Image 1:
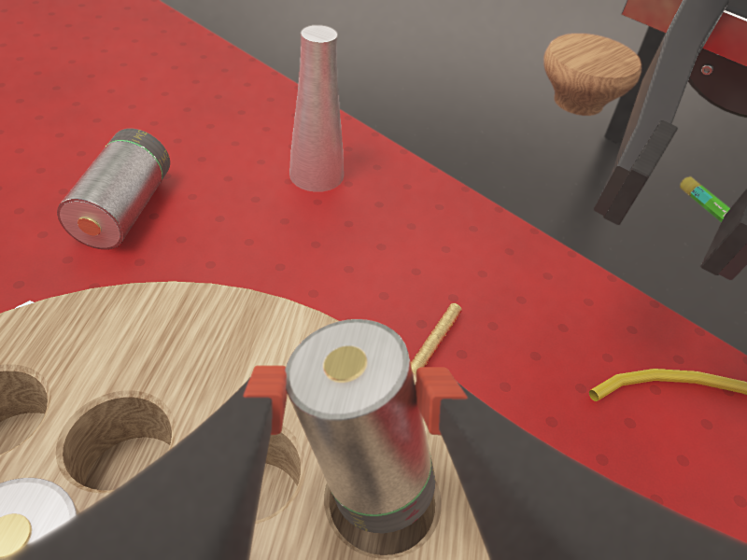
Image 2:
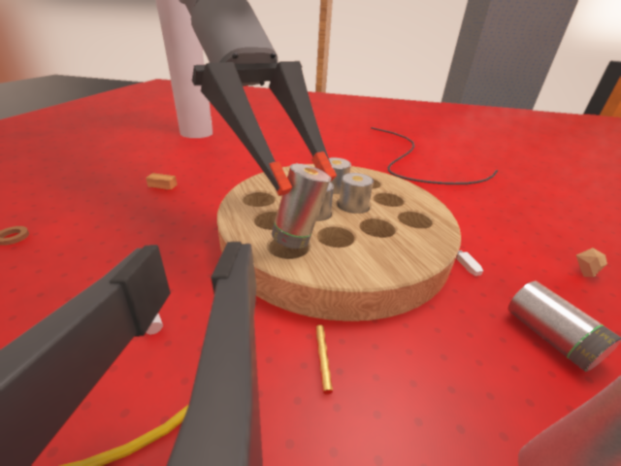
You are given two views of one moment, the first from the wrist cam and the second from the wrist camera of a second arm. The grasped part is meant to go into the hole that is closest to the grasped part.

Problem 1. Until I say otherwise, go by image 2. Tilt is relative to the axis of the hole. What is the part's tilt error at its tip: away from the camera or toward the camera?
The tip is off by 5° toward the camera.

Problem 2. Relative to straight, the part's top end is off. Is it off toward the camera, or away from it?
away

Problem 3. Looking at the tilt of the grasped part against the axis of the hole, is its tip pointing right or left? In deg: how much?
Left, 14 degrees

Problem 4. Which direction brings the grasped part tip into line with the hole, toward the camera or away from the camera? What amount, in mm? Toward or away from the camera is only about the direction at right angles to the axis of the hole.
Away, 1 mm
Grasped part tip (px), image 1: [384, 483]
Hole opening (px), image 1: [382, 498]
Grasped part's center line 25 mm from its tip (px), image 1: [370, 441]
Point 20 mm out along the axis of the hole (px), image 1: [388, 470]
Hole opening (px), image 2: [288, 245]
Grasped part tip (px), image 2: [290, 238]
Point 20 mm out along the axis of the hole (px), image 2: [289, 226]
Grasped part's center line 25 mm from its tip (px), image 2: [298, 212]
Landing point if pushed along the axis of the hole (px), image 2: [289, 245]
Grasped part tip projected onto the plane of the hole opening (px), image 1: [382, 495]
